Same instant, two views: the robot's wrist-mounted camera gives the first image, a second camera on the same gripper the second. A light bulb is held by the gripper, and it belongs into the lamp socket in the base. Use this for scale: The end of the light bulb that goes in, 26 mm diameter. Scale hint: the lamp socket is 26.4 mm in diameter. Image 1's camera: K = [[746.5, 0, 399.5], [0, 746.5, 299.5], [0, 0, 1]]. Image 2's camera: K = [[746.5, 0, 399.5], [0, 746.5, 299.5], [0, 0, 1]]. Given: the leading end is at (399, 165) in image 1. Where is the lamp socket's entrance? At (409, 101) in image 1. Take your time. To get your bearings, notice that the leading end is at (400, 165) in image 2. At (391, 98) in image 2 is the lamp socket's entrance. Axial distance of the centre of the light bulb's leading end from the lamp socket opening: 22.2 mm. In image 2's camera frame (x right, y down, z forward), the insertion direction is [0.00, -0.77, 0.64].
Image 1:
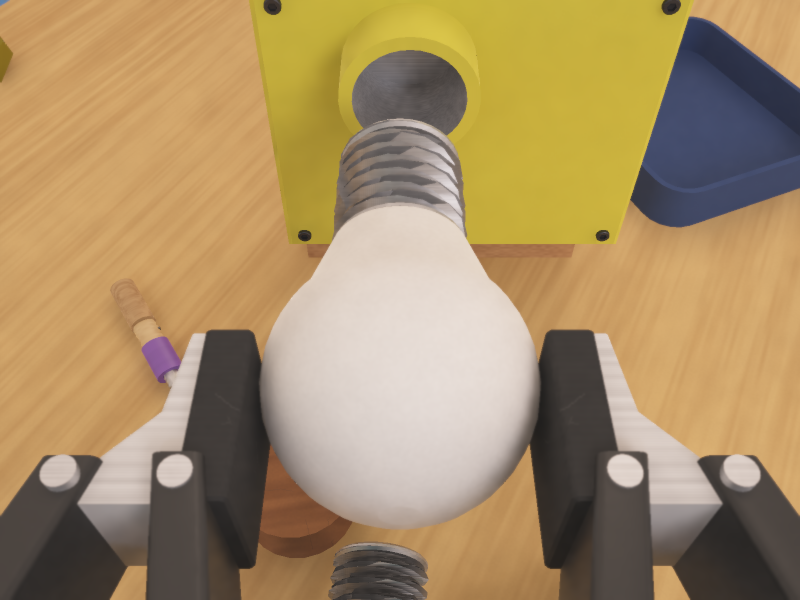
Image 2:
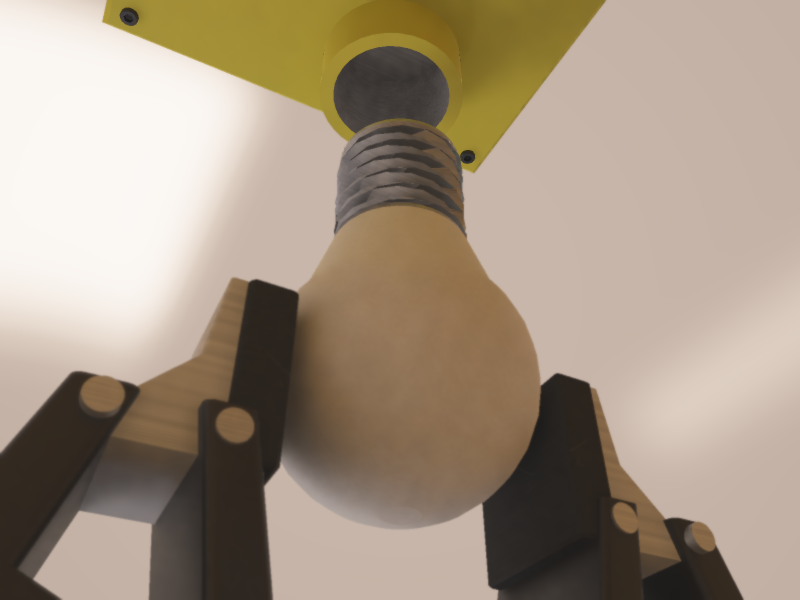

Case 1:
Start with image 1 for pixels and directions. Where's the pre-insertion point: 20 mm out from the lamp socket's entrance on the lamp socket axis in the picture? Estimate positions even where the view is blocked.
(410, 158)
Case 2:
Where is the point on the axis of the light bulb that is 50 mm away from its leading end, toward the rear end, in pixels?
(399, 362)
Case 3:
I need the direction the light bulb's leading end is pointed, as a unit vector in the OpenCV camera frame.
[0.00, -0.77, 0.64]
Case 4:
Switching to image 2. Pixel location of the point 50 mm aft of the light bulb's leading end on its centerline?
(400, 362)
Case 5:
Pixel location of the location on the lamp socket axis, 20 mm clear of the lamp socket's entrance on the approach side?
(390, 155)
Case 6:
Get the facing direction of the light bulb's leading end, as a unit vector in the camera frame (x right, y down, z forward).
[0.00, -0.77, 0.64]
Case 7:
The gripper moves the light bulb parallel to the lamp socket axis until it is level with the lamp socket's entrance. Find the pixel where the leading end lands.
(400, 101)
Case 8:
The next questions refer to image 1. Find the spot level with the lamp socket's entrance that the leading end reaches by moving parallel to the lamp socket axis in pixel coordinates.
(399, 101)
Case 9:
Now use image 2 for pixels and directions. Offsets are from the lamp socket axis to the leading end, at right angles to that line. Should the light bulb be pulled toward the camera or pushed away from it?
pulled
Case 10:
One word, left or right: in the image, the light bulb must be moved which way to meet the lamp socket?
left
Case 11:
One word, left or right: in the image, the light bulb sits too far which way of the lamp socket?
right
